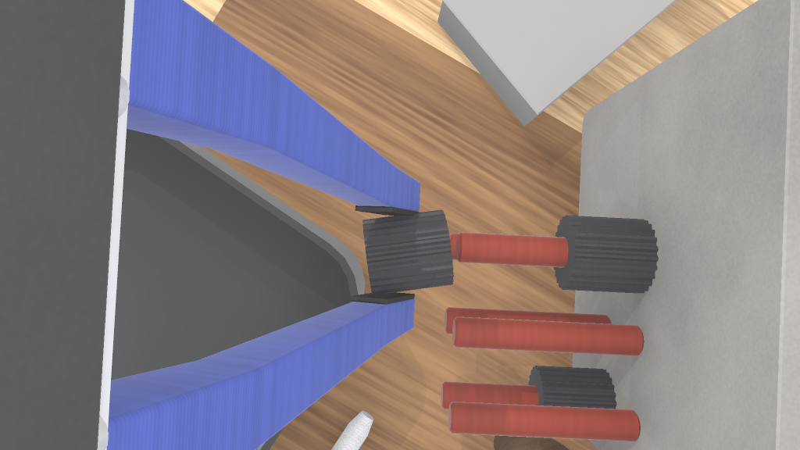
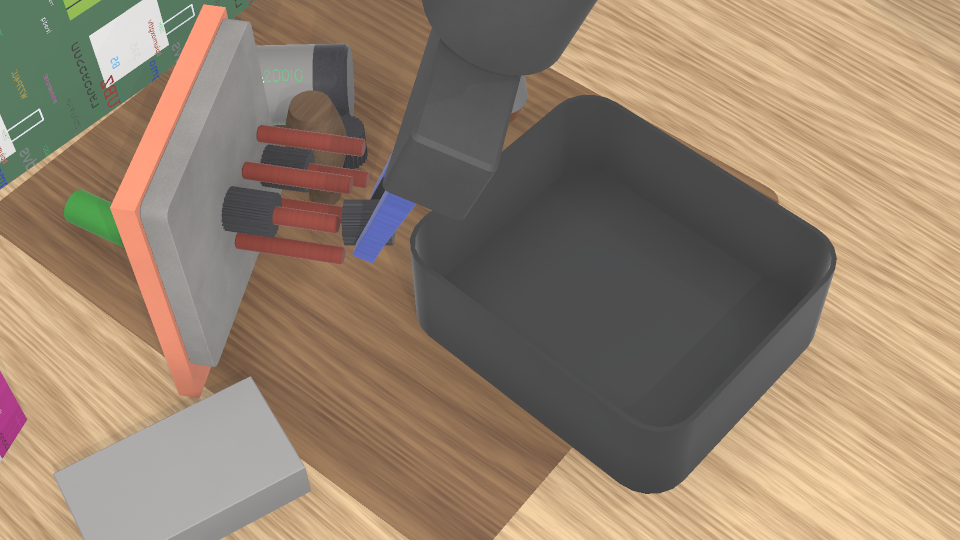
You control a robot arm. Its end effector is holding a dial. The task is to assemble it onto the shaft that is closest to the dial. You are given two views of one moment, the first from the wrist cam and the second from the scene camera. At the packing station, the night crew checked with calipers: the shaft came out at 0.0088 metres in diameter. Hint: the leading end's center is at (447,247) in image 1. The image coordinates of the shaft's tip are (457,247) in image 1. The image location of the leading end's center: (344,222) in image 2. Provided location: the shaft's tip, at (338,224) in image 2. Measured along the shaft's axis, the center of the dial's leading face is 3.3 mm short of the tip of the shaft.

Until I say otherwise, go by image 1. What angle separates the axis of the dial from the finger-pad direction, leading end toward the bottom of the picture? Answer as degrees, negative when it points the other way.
-10
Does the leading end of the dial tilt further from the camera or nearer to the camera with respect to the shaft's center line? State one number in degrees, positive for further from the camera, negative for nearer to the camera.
0
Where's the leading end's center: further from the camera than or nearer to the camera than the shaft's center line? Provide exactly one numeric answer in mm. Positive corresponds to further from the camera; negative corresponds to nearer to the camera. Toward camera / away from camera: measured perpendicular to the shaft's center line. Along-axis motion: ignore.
-2.4
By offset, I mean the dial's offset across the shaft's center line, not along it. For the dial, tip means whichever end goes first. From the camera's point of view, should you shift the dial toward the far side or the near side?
The far side
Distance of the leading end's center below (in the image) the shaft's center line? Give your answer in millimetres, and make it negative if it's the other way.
0.2
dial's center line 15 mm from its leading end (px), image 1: (394,253)
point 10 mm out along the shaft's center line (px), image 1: (423,245)
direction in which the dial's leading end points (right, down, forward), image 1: [0.99, -0.13, 0.03]
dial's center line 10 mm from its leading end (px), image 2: (365,222)
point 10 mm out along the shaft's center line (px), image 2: (358,227)
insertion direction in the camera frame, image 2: [-0.98, -0.15, 0.13]
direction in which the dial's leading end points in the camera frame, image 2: [-1.00, 0.00, 0.03]
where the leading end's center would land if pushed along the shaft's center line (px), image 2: (337,221)
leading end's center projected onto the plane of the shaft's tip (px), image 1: (458,247)
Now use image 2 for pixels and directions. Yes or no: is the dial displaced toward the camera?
Yes
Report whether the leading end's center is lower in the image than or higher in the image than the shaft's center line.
higher
